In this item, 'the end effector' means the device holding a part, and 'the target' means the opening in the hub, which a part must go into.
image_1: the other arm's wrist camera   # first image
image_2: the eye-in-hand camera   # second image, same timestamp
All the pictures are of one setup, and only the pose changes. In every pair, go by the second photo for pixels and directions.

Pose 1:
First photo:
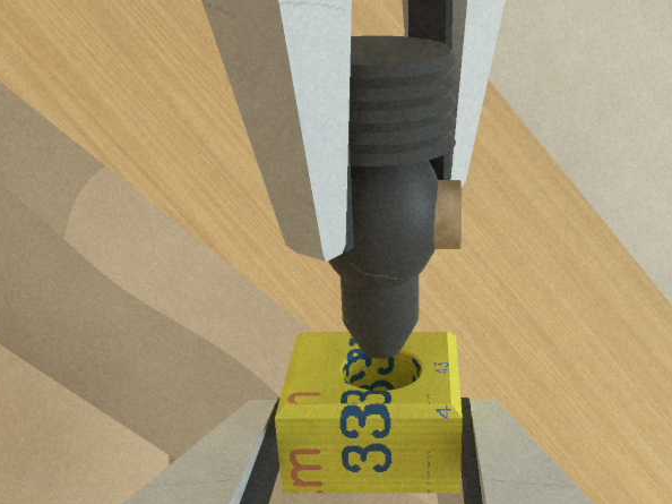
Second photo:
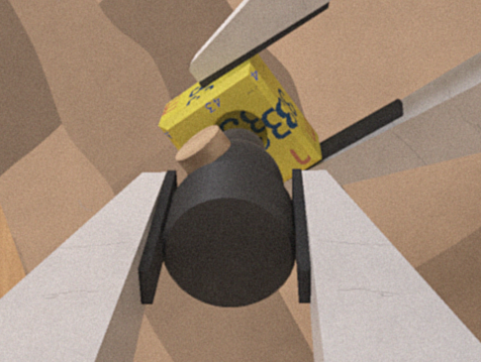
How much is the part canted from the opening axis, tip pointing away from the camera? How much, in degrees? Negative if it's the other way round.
0.0

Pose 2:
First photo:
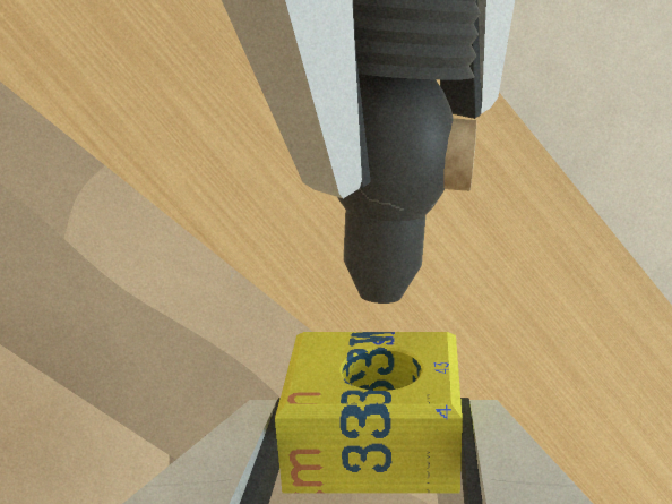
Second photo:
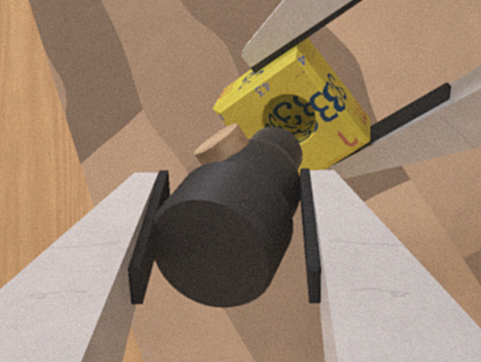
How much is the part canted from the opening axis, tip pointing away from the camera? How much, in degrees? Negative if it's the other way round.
-3.2

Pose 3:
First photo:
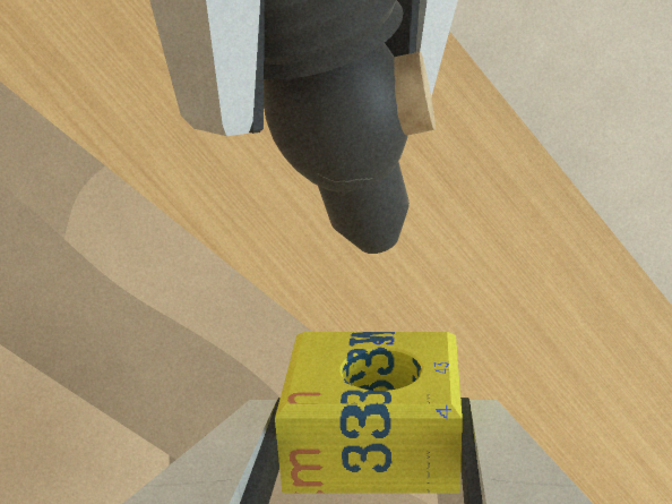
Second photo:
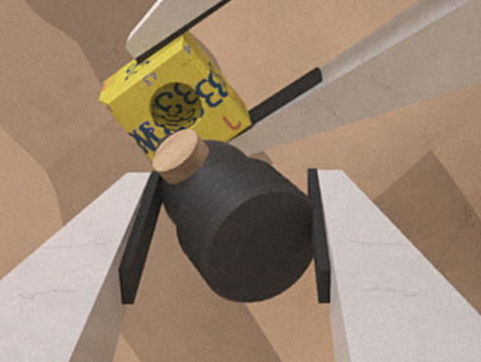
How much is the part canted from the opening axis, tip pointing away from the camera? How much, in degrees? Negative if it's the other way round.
-0.1

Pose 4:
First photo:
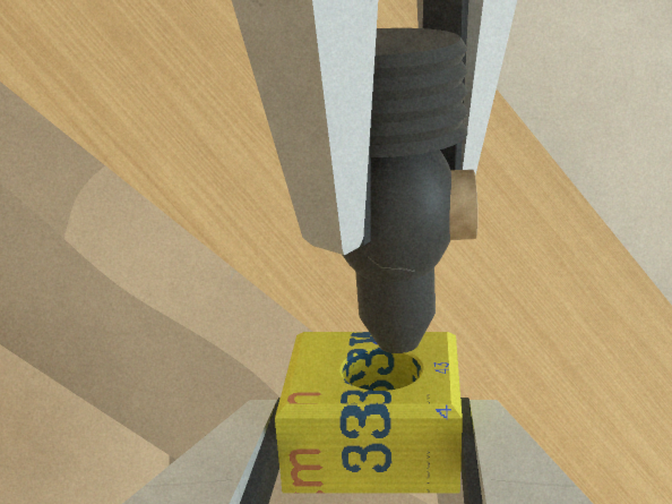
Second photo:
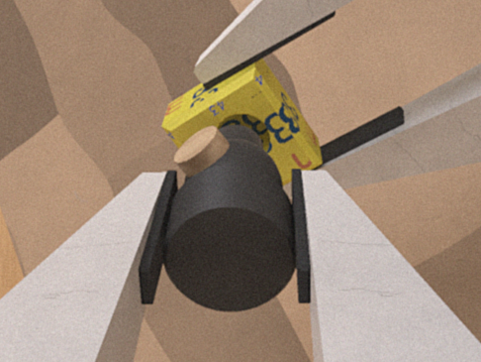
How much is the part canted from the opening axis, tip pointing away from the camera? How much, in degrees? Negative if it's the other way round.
-1.9
